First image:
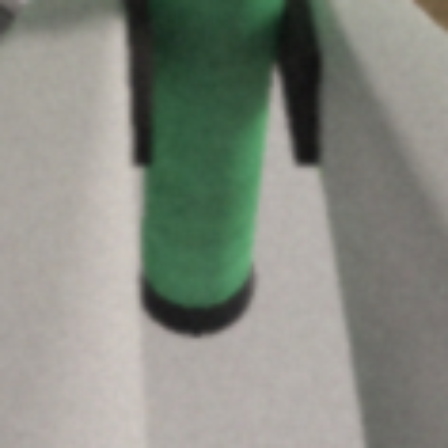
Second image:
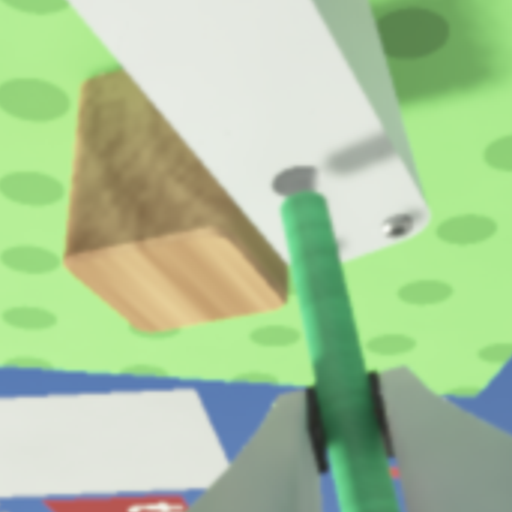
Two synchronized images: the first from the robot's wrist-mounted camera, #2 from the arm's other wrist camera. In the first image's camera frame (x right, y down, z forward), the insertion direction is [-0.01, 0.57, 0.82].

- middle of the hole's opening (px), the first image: [195, 278]
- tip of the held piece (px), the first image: [196, 252]
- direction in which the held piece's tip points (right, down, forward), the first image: [-0.01, 0.57, 0.82]
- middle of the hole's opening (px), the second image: [297, 181]
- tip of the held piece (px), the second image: [303, 205]
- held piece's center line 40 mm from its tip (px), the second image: [360, 466]
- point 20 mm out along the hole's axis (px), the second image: [323, 299]
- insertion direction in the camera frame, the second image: [-0.19, -0.82, 0.53]
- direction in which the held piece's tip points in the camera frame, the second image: [-0.19, -0.82, 0.53]
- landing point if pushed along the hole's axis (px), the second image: [297, 181]
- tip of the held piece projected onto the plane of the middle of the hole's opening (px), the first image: [194, 278]

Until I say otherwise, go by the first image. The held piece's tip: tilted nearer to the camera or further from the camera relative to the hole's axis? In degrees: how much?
0 degrees
